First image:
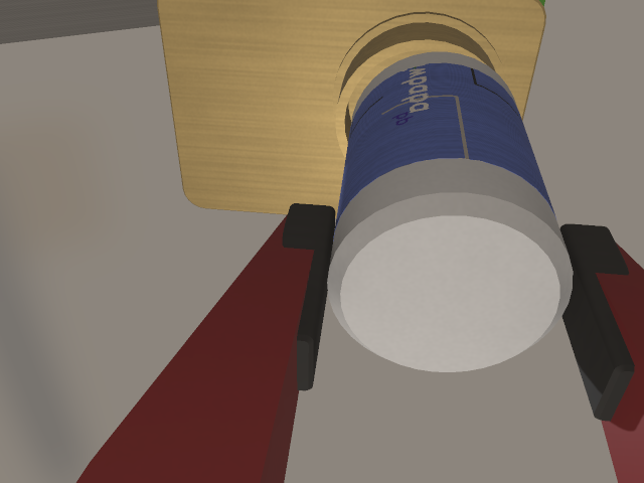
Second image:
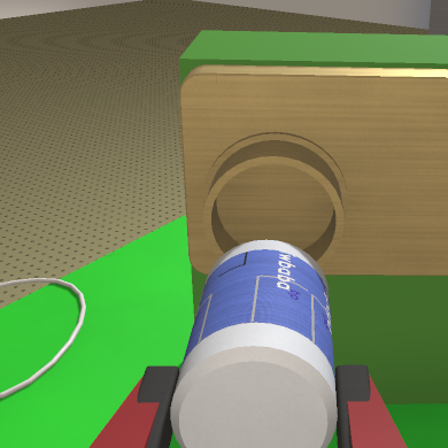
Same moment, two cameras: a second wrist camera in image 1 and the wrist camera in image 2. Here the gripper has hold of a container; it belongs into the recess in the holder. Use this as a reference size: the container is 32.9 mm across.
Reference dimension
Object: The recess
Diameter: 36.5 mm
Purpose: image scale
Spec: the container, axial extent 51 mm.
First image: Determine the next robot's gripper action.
Tilt the container's tail end 2° towards the camera, pivoting on its leading end. Move the container 2.8 mm left and 9.4 mm away from the camera. Then slide it straight in.
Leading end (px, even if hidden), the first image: (432, 128)
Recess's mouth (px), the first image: (419, 125)
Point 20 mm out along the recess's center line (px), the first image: (421, 164)
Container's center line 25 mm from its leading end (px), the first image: (438, 196)
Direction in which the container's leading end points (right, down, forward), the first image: [0.11, -0.62, 0.78]
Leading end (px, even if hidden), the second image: (267, 292)
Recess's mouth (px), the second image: (273, 221)
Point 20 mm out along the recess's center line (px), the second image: (270, 255)
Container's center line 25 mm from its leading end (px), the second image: (261, 347)
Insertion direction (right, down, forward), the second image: [-0.04, -0.37, 0.93]
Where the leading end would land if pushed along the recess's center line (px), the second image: (270, 251)
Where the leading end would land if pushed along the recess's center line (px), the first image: (428, 86)
